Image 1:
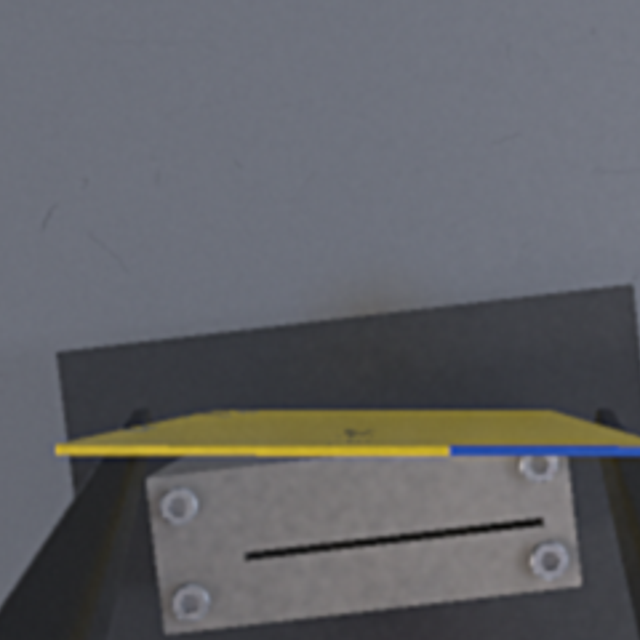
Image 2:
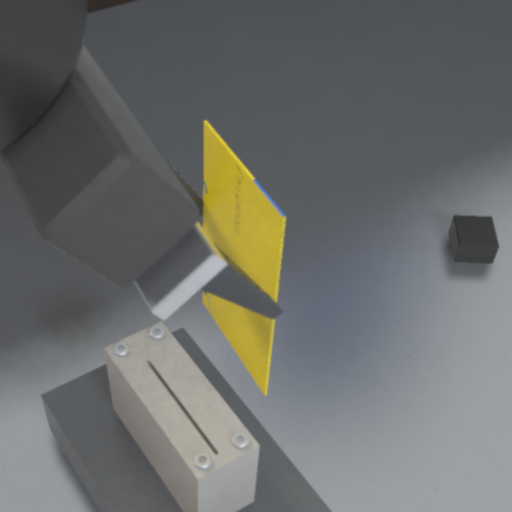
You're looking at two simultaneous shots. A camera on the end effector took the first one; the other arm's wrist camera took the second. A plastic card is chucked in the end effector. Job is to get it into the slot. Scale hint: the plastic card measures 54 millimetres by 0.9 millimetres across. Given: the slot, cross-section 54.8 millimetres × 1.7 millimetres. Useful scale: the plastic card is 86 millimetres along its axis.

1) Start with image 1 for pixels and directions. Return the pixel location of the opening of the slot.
(394, 539)
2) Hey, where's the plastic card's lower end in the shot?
(382, 413)
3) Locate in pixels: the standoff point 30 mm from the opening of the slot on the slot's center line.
(397, 571)
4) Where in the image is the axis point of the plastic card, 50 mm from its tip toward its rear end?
(372, 429)
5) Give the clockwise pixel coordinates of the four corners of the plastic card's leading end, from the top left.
(224, 410), (541, 410), (541, 416), (224, 415)
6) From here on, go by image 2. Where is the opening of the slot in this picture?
(180, 405)
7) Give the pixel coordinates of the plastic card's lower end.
(233, 346)
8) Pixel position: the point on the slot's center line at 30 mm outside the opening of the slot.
(179, 359)
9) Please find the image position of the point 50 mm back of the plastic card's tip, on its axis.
(238, 251)
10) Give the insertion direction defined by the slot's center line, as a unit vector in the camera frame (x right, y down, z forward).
[0.00, 0.61, 0.79]
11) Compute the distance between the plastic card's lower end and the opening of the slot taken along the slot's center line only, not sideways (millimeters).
22.5 mm
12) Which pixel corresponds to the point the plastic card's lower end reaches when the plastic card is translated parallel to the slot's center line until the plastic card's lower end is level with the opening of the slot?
(231, 380)
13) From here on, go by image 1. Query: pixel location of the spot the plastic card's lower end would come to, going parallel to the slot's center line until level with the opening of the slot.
(381, 405)
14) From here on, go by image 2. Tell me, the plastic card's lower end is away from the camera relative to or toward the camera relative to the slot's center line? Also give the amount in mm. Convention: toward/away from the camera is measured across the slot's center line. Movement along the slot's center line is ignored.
away, 12.6 mm
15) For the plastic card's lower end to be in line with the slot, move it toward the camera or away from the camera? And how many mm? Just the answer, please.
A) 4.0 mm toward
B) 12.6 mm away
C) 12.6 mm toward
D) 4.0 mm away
C
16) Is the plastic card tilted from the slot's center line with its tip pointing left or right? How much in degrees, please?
0°
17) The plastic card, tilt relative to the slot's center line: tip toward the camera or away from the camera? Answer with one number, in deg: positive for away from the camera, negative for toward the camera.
-2
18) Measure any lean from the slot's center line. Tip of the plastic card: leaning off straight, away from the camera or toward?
Toward
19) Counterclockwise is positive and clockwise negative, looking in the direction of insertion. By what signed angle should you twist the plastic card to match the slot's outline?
+7°
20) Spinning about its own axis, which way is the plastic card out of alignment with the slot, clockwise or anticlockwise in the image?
It's out clockwise.
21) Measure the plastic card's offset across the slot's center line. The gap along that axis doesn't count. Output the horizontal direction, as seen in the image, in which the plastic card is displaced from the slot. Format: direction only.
right
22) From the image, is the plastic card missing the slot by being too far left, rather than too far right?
No
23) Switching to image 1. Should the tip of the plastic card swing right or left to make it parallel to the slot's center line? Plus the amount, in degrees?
left, 2°
